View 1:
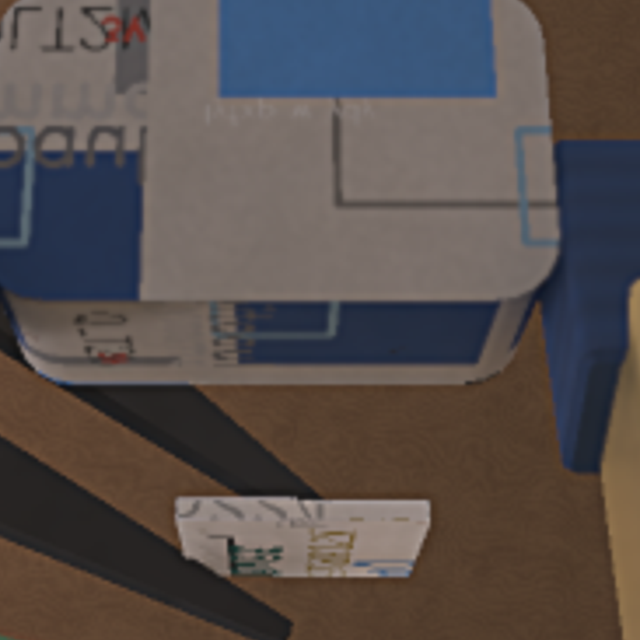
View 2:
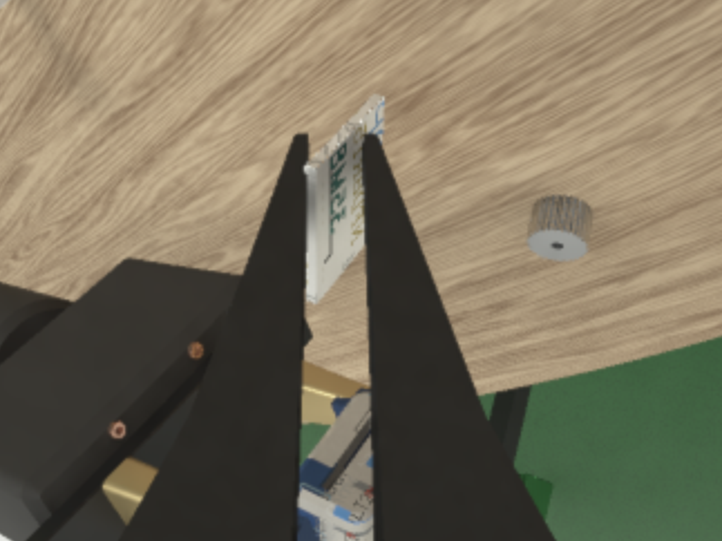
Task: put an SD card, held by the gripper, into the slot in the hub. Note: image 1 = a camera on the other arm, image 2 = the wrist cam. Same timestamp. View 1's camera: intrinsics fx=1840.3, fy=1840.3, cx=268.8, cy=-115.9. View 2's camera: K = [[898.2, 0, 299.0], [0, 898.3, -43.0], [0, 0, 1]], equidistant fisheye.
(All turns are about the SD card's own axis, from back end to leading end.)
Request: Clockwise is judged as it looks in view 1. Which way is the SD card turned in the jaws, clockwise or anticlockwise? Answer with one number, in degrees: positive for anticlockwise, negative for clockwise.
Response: 30
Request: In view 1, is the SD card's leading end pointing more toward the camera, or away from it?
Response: toward
